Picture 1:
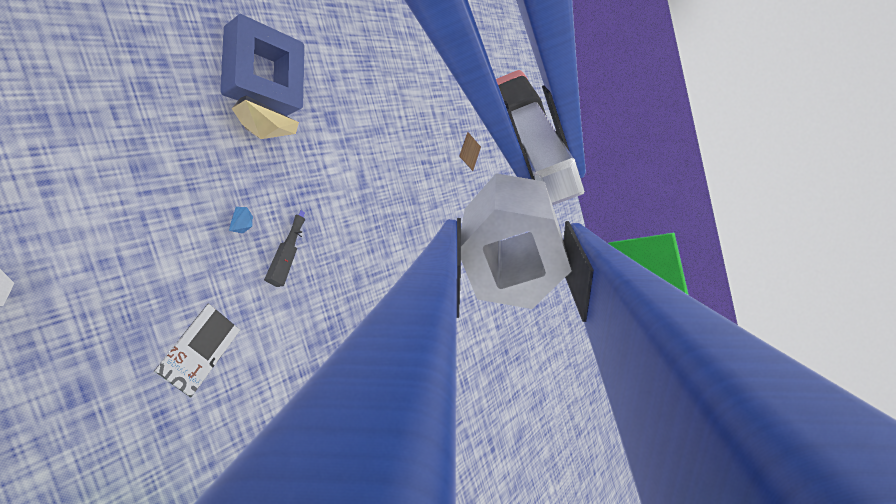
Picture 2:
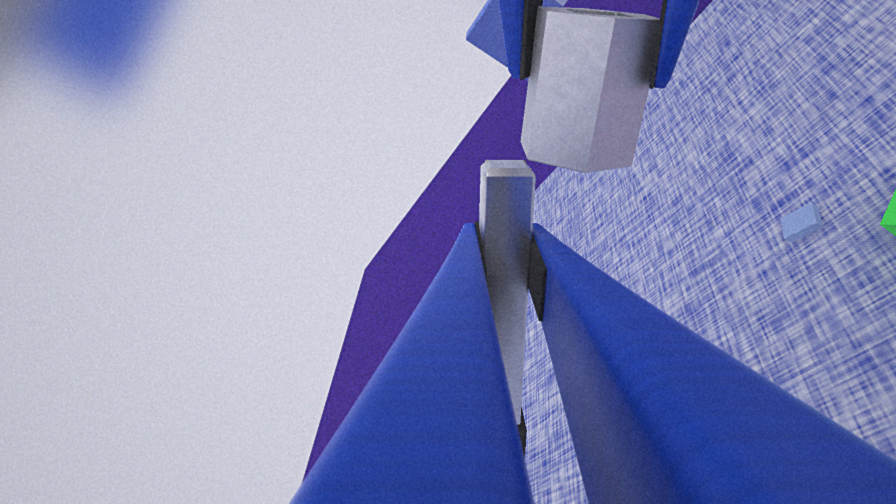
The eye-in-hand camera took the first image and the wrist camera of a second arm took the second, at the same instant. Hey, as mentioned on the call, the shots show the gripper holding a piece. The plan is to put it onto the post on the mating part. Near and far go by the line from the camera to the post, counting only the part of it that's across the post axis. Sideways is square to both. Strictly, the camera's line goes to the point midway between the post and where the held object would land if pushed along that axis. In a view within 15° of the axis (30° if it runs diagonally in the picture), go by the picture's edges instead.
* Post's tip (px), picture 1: [560, 185]
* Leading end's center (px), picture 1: [511, 216]
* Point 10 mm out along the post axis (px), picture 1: [569, 202]
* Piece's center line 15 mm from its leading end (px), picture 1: [513, 241]
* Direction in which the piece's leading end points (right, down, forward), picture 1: [0.08, -0.40, 0.91]
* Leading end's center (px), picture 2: [573, 154]
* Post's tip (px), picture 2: [507, 163]
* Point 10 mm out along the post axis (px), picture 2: [509, 109]
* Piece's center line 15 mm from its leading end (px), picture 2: [587, 73]
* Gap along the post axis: 1 mm
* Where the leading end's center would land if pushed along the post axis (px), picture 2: [572, 161]
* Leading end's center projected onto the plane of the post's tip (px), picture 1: [511, 214]
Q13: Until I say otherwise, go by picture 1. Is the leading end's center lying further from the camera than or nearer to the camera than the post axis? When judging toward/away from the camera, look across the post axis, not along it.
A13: Further
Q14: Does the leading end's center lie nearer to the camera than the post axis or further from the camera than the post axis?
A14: Further
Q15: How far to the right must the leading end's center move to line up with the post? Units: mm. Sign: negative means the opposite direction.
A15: 13
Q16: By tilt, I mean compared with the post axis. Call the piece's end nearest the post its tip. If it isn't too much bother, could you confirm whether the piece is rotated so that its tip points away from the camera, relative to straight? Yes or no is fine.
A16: Yes
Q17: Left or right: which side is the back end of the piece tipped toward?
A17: Left
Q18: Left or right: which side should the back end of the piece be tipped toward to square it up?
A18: Right
